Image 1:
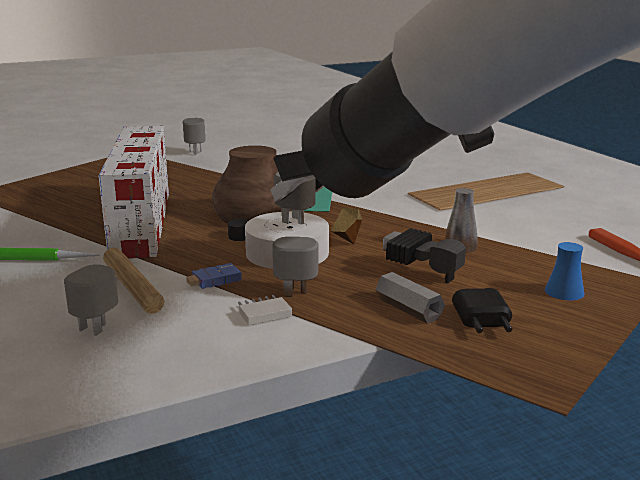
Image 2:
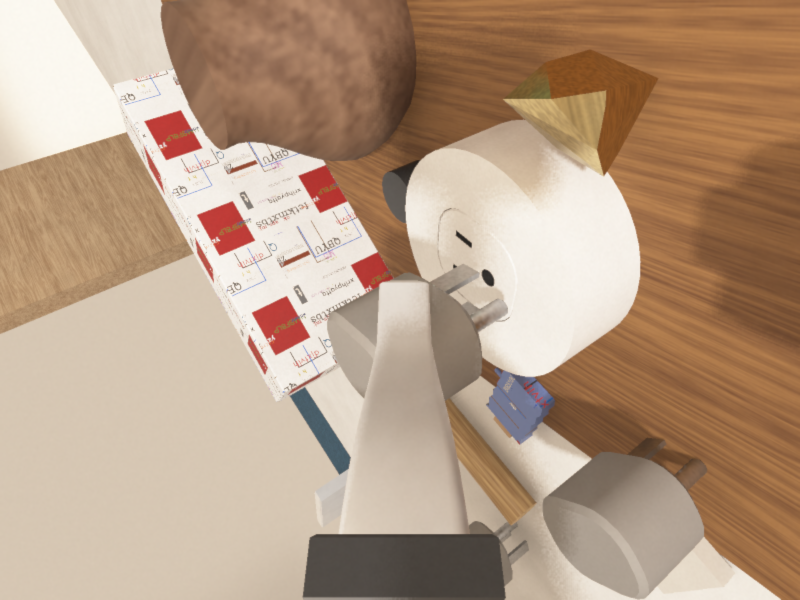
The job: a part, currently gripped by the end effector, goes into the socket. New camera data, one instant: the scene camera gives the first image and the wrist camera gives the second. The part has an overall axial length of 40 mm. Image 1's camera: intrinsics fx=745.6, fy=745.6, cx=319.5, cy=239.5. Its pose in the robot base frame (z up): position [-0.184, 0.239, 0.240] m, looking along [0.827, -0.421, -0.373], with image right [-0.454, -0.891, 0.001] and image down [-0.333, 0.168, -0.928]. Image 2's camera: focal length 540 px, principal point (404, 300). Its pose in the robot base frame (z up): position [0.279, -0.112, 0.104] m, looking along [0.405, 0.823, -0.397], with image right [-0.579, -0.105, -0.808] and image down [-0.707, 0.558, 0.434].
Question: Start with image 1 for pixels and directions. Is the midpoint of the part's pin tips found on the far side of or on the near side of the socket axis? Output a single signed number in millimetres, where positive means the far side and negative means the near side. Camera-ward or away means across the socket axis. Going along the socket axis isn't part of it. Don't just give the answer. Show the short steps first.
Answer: Image 1: tip at (295, 222), socket at (285, 225)
Image 2: tip at (487, 296), socket at (473, 266)
Let g be the gap along the axis, d the offset away from image 1's camera, and s the offset to the right in image 1
s ≈ 7.9 mm
In image 1 it looks 2.3 mm out along the axis: 0.94 g + 0.35 d = 2.3
In image 2 it looks 8.7 mm across the axis (down is positive): -1.0 d - 0.02 s = 8.7
Solving: g = 5.7 mm, d = -8.9 mm
Answer: -8.9
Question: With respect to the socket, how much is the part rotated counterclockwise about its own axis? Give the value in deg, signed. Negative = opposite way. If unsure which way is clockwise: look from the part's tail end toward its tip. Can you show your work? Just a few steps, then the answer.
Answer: Across its tip, its midline runs from (287, 220) to (303, 224)
Matched to the socket, that would run from (289, 219) to (301, 225)
So it's rolled about 14° counterclockwise
Answer: 14
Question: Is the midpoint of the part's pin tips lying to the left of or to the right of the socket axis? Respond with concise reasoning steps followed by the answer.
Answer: Tip at (295, 222), socket at (285, 225)
Gap along the axis ≈ 5.9 mm
Pushed straight in, it lands at (295, 229)
Its miss has a component of 9.8 px right
Scale that way ≈ 1.24 px/mm
Offset = 9.8 / 1.24 = 7.9 mm
Answer: Right
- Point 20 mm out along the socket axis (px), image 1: (285, 202)
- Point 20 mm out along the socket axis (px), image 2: (417, 296)
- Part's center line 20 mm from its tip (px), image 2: (427, 332)
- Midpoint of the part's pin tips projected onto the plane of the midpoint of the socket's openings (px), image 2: (503, 287)
